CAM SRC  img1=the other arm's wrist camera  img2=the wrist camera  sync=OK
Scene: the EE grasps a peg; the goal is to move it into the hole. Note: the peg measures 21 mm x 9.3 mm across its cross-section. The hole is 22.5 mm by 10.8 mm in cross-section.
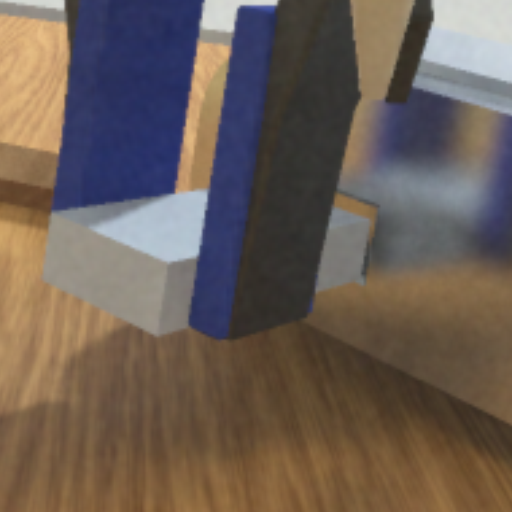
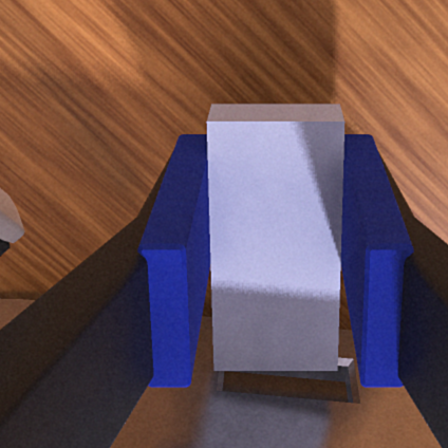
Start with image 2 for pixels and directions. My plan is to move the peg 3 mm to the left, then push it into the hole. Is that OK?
Not yet. That move goes the wrong way. Swing the peg's rear end 6° to the right, pivoting on its tip. Shift the peg 3 mm to the right. Then guide it straight in.
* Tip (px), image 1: (308, 228)
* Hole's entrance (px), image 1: (312, 221)
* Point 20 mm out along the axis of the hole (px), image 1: (220, 233)
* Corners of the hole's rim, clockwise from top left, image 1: (267, 168), (373, 209), (361, 278), (256, 231)
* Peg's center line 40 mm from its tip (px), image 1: (126, 266)
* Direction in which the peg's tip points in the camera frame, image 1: [0.64, -0.02, 0.77]
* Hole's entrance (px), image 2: (288, 374)
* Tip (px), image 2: (275, 354)
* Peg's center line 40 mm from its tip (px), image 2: (275, 139)
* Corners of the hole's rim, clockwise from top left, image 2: (226, 350), (348, 361), (354, 399), (222, 387)
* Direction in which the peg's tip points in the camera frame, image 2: [0.00, 0.95, 0.31]
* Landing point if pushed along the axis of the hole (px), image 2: (273, 372)
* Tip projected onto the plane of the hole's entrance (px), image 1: (324, 226)
